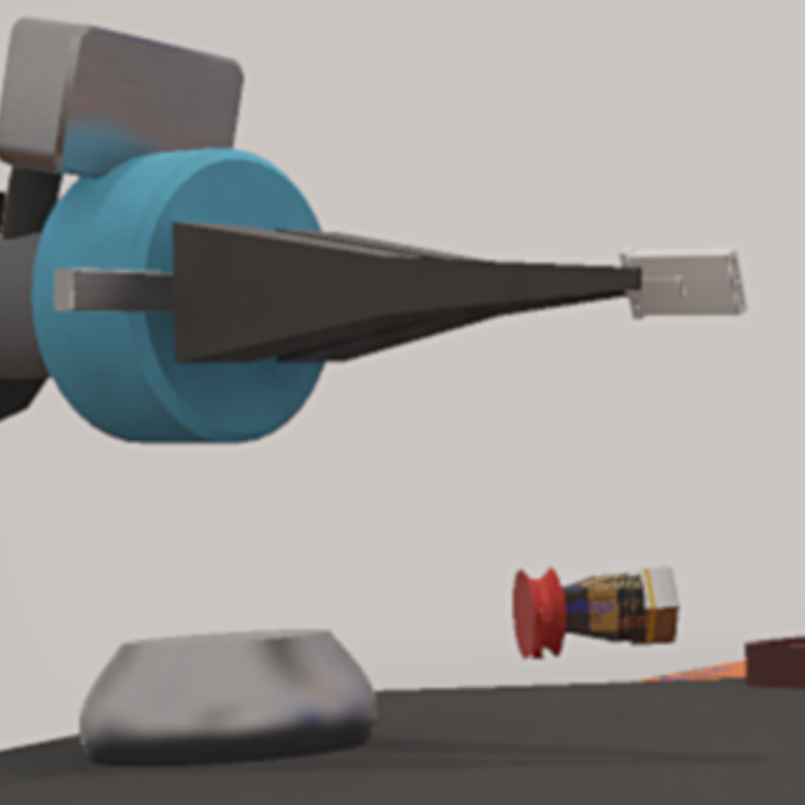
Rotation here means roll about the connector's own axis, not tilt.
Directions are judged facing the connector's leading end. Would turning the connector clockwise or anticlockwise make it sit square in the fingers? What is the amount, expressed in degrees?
clockwise, 21°
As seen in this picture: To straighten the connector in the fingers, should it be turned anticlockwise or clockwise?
clockwise
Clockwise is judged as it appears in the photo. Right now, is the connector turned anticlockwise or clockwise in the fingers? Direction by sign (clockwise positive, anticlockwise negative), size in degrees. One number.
-21
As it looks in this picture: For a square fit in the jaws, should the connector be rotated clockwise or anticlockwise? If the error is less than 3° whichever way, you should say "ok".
clockwise
